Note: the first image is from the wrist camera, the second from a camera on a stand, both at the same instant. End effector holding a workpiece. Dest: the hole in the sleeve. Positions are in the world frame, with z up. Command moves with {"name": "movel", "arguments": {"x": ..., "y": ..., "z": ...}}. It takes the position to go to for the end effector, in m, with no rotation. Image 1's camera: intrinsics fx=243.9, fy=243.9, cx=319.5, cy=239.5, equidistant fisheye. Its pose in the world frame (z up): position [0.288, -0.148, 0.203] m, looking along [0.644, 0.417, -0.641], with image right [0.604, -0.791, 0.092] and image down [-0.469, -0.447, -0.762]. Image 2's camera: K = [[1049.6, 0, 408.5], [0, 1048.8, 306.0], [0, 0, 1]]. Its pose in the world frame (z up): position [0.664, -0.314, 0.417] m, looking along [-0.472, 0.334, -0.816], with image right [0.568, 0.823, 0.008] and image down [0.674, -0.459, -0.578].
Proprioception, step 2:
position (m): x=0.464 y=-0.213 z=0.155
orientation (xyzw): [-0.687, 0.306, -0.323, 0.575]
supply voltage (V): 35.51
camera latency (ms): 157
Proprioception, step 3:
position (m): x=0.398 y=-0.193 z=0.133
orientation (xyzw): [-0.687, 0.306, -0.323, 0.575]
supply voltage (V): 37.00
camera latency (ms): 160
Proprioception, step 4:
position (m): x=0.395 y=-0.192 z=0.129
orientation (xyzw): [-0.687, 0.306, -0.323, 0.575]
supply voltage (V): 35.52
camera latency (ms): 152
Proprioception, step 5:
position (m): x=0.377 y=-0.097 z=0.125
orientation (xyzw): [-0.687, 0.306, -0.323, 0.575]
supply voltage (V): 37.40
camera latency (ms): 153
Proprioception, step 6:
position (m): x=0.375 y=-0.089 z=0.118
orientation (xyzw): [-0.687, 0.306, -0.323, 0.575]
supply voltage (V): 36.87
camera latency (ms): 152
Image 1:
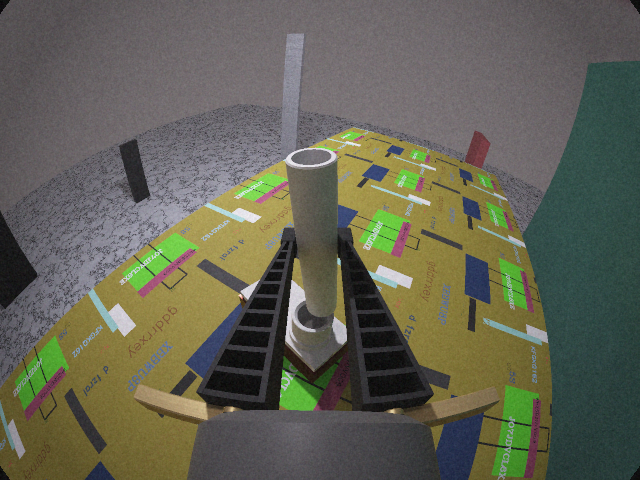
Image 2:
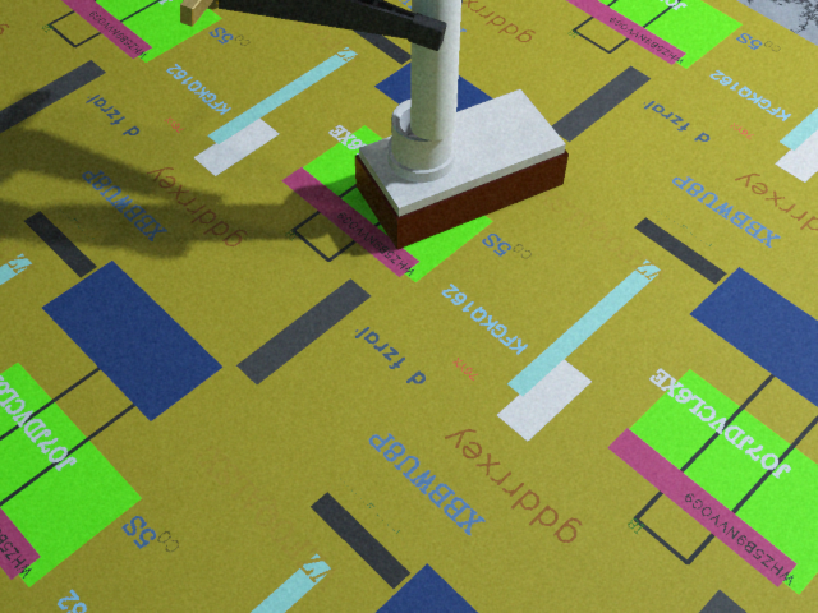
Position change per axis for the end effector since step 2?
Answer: x=-0.089 y=0.124 z=-0.037

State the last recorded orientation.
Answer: [-0.687, 0.306, -0.323, 0.575]

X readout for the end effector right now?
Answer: 0.375 m

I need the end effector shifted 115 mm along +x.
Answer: {"name": "movel", "arguments": {"x": 0.490, "y": -0.089, "z": 0.118}}
